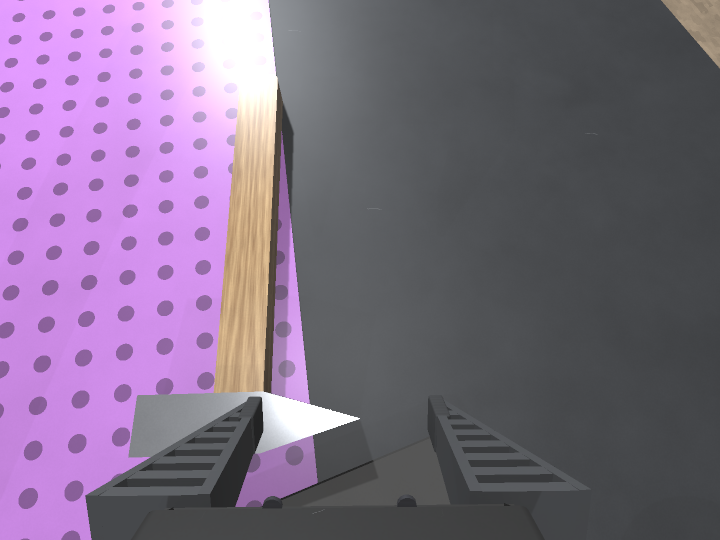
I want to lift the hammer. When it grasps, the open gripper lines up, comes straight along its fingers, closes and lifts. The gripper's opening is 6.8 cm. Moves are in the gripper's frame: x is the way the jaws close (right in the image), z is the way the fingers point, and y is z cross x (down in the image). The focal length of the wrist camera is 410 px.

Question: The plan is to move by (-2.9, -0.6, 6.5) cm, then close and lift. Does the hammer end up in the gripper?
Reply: No.
